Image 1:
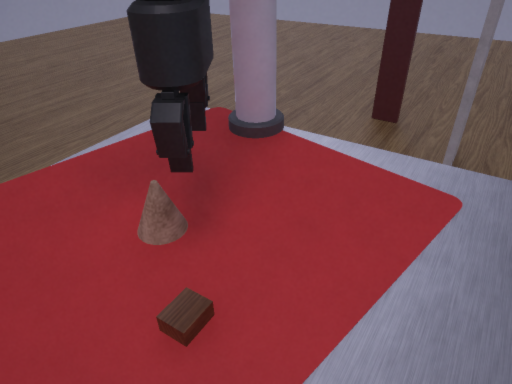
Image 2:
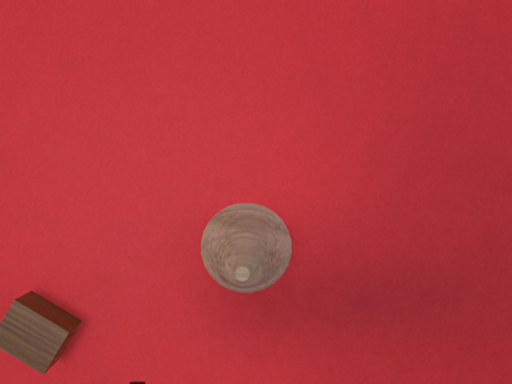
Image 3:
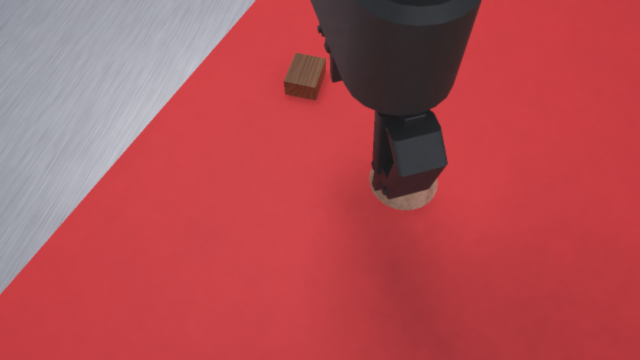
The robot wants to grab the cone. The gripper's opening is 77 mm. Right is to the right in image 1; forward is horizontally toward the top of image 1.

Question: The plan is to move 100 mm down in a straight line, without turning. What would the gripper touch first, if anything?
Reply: The table
